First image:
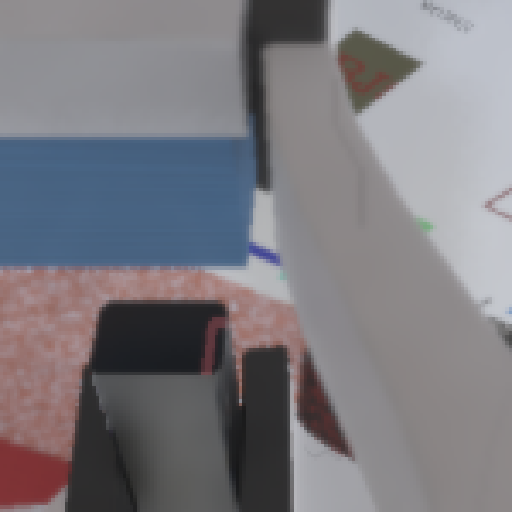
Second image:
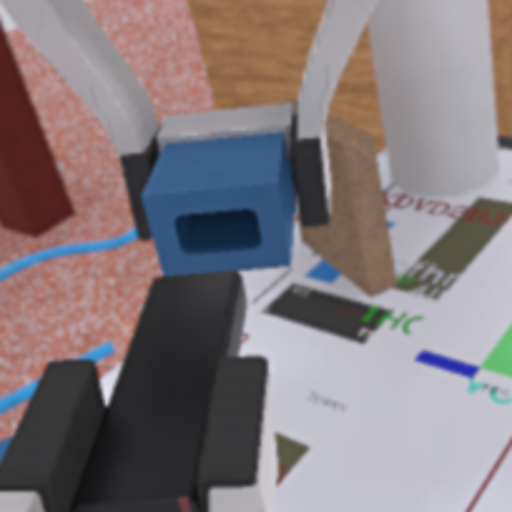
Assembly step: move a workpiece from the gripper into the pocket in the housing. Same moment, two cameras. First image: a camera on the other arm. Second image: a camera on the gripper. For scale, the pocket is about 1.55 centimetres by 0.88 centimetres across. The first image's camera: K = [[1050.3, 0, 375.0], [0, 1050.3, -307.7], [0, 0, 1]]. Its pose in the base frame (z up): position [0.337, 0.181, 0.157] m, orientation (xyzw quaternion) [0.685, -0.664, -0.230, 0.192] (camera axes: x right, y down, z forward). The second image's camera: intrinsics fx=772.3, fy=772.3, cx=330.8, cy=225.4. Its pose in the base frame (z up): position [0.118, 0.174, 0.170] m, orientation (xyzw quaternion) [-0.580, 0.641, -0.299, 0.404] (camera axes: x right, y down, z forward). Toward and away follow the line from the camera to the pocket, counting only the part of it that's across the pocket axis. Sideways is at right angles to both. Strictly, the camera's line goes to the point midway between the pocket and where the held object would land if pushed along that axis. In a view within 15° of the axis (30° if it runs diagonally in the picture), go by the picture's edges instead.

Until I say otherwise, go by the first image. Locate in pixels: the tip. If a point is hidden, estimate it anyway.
[159, 336]

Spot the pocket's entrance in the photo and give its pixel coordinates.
[128, 172]

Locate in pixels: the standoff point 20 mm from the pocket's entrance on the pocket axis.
[151, 276]

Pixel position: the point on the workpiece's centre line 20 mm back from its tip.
[177, 414]

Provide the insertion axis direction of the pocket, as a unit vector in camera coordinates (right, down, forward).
[0.01, -0.82, -0.57]

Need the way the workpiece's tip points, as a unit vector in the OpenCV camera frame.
[0.02, -0.82, -0.57]

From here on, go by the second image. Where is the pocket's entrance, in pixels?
[218, 232]

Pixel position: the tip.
[200, 292]

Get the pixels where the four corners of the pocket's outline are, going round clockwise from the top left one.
[172, 215], [256, 207], [263, 248], [182, 256]

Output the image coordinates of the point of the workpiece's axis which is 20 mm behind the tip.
[177, 380]

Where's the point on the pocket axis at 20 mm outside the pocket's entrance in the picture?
[203, 295]

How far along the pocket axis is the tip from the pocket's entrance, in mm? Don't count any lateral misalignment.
24.9 mm

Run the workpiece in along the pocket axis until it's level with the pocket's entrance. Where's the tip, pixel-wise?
[219, 213]

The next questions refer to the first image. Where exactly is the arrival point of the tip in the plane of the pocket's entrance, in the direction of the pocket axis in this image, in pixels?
[131, 212]

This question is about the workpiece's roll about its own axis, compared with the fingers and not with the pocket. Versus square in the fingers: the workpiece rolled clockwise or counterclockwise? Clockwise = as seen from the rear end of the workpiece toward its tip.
counterclockwise

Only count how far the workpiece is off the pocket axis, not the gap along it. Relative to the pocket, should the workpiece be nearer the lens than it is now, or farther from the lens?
Farther

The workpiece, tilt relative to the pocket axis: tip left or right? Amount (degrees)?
0°

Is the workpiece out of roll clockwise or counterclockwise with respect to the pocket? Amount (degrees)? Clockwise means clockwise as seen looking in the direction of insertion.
0°

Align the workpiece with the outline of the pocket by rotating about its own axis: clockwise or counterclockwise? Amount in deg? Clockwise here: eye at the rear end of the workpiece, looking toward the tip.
0°
